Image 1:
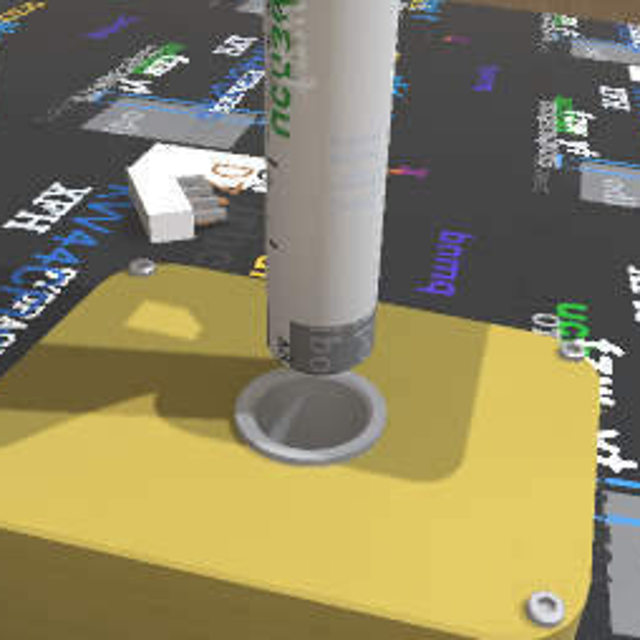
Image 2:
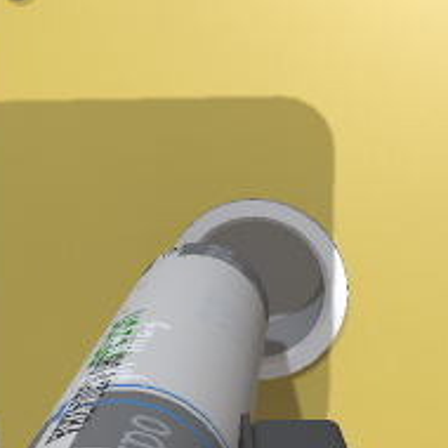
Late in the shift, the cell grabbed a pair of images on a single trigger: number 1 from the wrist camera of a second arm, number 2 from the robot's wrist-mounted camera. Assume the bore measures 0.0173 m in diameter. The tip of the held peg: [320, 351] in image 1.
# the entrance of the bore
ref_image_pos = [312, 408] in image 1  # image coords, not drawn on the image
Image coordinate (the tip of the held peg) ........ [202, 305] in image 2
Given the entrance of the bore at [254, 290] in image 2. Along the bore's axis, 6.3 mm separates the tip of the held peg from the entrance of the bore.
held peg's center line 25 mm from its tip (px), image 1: [325, 202]
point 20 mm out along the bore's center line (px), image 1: [315, 295]
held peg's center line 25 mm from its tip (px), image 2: [181, 359]
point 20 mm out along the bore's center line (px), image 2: [246, 328]
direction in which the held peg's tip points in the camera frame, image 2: [0.15, -0.11, 0.98]
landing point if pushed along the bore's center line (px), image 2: [206, 294]
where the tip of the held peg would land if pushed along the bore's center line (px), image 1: [319, 384]

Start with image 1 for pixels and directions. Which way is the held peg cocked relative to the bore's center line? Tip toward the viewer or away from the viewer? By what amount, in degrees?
0°

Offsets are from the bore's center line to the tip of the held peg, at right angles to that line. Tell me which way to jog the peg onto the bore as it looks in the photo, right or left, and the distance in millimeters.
Left, 1.0 millimeters

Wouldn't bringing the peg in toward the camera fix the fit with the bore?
Yes

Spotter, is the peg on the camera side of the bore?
No
